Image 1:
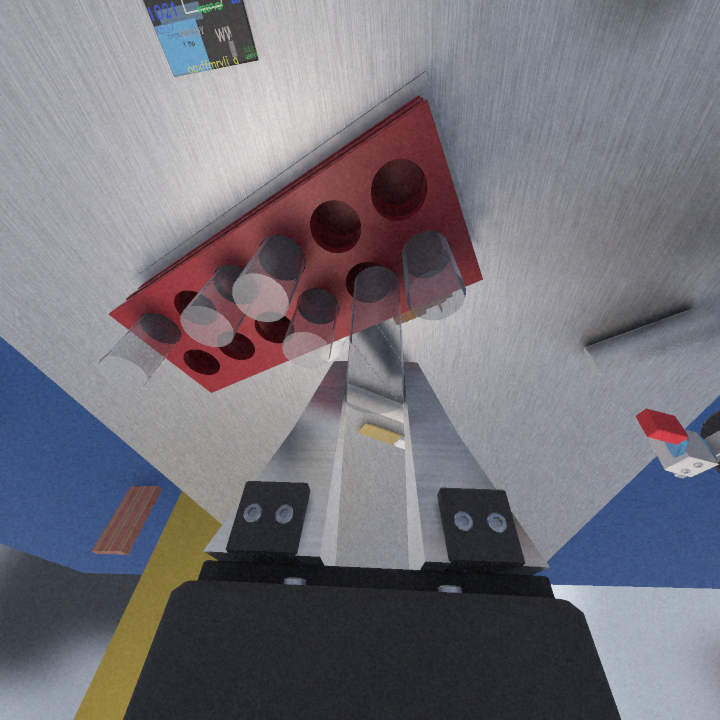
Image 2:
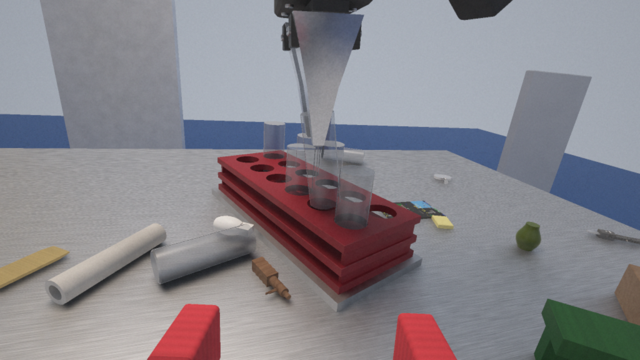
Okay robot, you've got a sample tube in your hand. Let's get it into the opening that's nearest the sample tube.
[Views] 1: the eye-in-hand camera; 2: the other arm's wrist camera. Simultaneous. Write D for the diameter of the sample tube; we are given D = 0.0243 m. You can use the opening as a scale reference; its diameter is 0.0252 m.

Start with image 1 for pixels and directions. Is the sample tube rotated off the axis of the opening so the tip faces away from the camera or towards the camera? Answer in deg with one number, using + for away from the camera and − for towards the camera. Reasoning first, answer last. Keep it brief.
Tip at (376, 284)
50 mm back along its center line: (375, 357)
If it were straight, that would be at (375, 343)
The difference has a component of 15.1 px away from the camera
At about 1.74 px/mm, that's 15.1 / 1.74 = 8.7 mm
Its rear end leans asin(8.7 / 50) = 10° that way, so its tip points towards the camera
Answer: -10

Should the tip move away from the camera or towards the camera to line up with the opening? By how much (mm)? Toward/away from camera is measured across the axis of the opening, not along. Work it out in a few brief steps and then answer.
Image 1: tip at (376, 284), opening at (368, 283)
Image 2: tip at (325, 203), opening at (322, 204)
Let g be the gap along the axis, d the offset away from image 1's camera, and s the offset to the right in image 1
s ≈ 4.8 mm
In image 1 it looks 0.1 mm out along the axis: 0.48 g + 0.88 d - 0.02 s = 0.1
In image 2 it looks 1.0 mm out along the axis: 0.91 g - 0.08 d - 0.41 s = 1.0
Solving: g = 3.1 mm, d = -1.5 mm
Answer: 1.5 mm away
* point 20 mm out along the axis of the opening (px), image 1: (367, 303)
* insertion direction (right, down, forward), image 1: [0.04, -0.69, 0.73]
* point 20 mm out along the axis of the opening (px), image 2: (324, 181)
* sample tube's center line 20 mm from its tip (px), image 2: (323, 179)
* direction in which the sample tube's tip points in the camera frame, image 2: [0.09, 0.92, 0.37]
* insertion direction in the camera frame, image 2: [-0.08, 0.93, 0.35]
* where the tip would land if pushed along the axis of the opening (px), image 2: (325, 206)
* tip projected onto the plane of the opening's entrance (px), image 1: (376, 281)

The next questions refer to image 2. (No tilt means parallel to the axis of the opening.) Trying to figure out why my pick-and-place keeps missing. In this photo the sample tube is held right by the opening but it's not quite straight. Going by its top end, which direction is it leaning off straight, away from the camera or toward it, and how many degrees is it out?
Toward the camera, 2°

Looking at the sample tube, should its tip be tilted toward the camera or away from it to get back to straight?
toward

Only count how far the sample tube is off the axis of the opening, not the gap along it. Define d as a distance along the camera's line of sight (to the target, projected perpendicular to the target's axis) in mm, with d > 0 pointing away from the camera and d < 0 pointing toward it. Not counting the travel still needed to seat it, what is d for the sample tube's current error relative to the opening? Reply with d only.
-4.3

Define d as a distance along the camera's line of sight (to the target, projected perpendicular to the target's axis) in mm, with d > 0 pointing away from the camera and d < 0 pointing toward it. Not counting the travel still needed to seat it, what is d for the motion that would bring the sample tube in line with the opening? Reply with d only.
4.3
